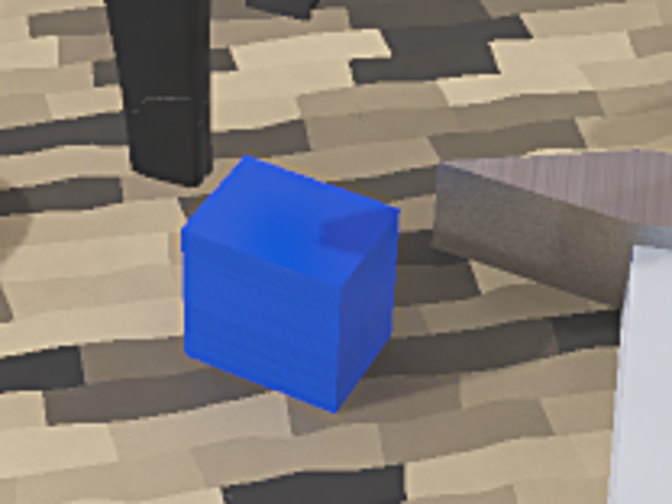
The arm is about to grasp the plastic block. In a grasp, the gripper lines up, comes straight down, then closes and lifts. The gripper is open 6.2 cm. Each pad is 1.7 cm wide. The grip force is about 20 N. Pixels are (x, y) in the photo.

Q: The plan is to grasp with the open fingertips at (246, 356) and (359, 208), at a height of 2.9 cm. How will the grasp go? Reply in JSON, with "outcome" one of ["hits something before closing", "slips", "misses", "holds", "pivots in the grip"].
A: {"outcome": "holds"}
